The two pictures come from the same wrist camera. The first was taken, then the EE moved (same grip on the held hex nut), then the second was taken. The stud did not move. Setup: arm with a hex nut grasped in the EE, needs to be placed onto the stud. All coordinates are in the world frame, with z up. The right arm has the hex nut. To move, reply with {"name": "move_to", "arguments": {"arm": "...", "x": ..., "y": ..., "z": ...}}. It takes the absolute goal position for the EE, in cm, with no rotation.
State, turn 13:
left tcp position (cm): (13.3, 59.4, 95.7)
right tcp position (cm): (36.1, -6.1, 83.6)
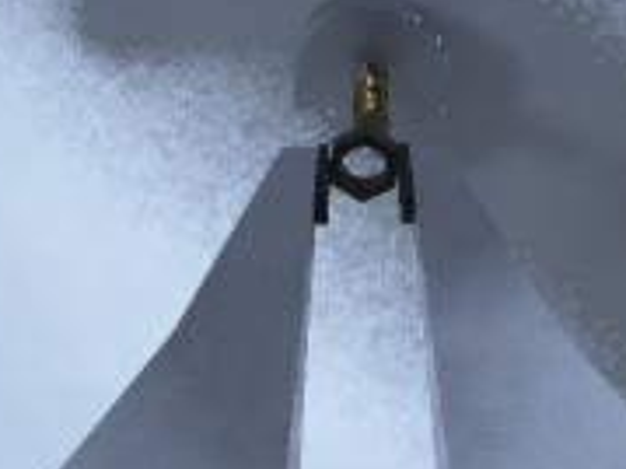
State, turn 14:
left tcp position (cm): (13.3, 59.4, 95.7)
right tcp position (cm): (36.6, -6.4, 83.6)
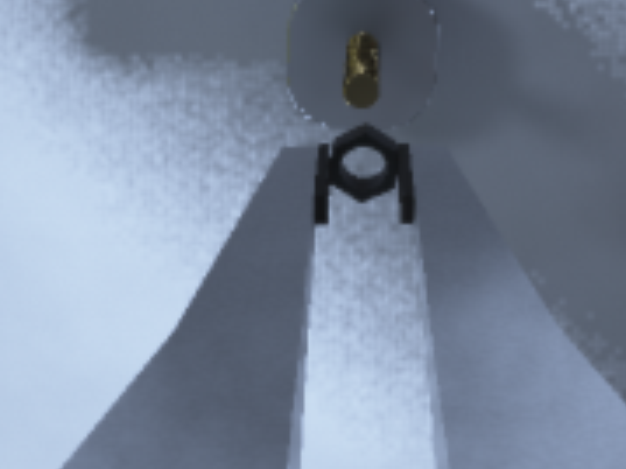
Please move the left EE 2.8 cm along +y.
{"name": "move_to", "arguments": {"arm": "left", "x": 13.3, "y": 62.2, "z": 95.7}}
